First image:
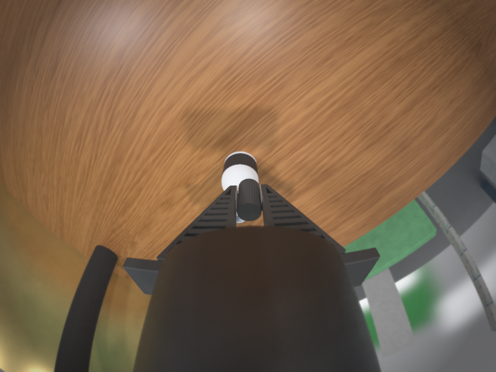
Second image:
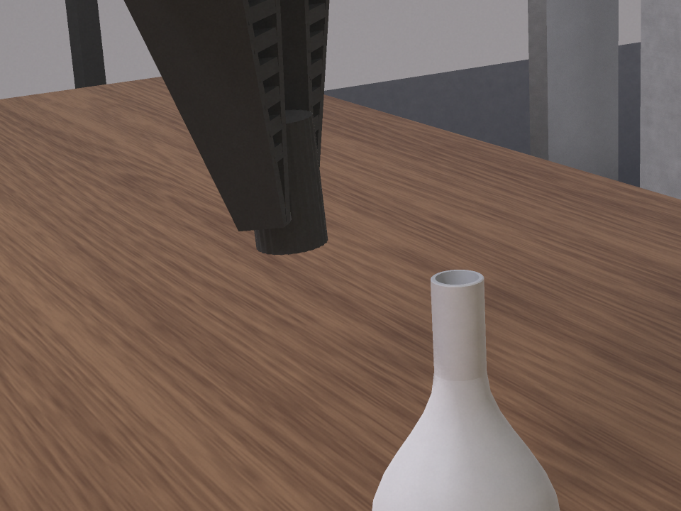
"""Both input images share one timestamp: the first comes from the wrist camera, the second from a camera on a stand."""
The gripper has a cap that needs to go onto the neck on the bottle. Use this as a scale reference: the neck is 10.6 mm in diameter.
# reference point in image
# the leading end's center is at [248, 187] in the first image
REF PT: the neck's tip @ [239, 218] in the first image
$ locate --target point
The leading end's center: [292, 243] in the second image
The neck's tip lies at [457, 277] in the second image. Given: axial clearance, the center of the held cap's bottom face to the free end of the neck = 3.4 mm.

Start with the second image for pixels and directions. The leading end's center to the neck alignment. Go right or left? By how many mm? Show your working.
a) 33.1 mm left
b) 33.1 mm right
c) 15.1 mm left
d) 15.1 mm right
Leading end at [292, 243], neck at [457, 277]
Gap along the axis ≈ 3.4 mm
Pushed straight on, it lands at [293, 259]
Its miss has a component of 162.5 px left
Scale that way ≈ 4.91 px/mm
Offset = 162.5 / 4.91 = 33.1 mm
Answer: b
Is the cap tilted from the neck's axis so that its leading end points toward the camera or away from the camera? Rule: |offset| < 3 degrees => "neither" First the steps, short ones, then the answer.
Leading end at [292, 243]
10 mm back along its center line: [286, 197]
If it were straight, that would be at [288, 197]
The difference has a component of 0.0 px toward the camera
At about 1.25 px/mm, that's 0.0 / 1.25 = 0.0 mm
Its tail end leans asin(0.0 / 10) = 0° that way
Answer: neither
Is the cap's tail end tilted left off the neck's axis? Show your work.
Leading end at [292, 243]
10 mm back along its center line: [286, 197]
If it were straight, that would be at [288, 197]
The difference has a component of 2.5 px left
At about 4.82 px/mm, that's 2.5 / 4.82 = 0.5 mm
Its tail end leans asin(0.5 / 10) = 3° that way, so its leading end points right
Answer: Yes
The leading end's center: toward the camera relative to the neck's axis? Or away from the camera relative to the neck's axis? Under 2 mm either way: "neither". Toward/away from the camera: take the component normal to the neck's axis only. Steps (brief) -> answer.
The second image: leading end at [292, 243], neck at [457, 277]
The first image: leading end at [248, 187], neck at [239, 218]
Let g be the gap along the axis, d the offset away from the second image's camera, and s the offset to the right in the second image
s ≈ -33.1 mm
In the second image it looks 8.2 mm out along the axis: 0.95 g + 0.31 d + 0.02 s = 8.2
In the first image it looks 6.4 mm across the axis (right is positive): 0.95 d + 0.32 s = 6.4
Solving: g = 3.5 mm, d = 17.9 mm
Answer: Away
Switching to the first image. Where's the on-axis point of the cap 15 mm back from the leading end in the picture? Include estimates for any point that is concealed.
[249, 200]
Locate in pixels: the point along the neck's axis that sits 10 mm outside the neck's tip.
[239, 227]
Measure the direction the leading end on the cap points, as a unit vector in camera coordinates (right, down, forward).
[-0.01, -0.57, 0.82]
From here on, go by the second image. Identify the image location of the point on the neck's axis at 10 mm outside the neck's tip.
[455, 228]
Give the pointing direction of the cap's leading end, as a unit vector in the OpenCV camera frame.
[0.11, 0.95, 0.29]
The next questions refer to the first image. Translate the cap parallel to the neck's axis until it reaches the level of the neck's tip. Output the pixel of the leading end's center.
[248, 184]
